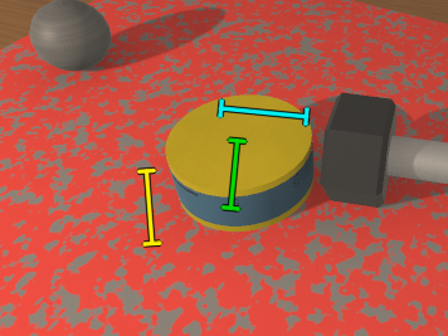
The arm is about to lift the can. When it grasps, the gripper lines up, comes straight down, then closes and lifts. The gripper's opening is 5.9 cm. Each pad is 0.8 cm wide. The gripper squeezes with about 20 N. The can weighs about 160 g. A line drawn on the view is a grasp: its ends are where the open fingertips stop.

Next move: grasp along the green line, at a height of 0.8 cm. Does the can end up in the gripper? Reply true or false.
false
